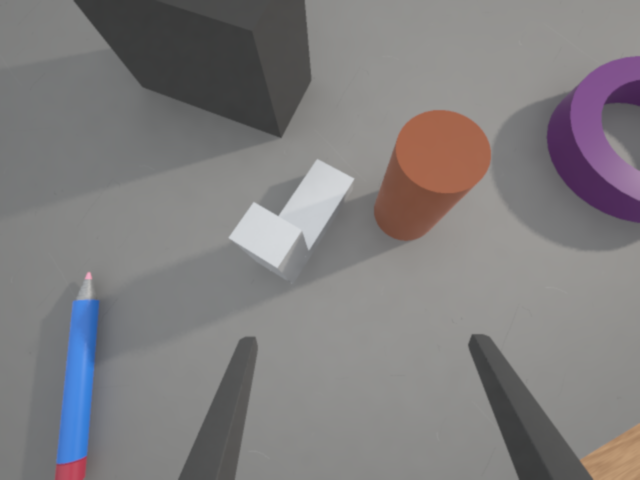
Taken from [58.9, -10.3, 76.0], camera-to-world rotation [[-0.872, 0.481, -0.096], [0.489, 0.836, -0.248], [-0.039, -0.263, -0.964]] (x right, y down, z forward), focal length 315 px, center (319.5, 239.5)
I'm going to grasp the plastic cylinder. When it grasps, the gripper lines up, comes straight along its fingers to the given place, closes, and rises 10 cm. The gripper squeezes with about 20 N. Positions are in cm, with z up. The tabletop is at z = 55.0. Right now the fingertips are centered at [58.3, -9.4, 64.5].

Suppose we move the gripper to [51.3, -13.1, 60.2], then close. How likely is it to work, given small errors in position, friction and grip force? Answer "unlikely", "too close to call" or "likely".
too close to call
